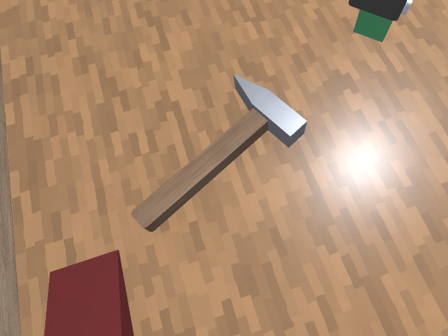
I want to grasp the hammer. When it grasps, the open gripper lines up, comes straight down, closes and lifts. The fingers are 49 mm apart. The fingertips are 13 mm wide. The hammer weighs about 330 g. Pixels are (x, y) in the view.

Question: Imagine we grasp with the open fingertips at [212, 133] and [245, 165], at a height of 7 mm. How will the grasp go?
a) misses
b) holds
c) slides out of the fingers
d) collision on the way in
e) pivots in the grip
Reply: b
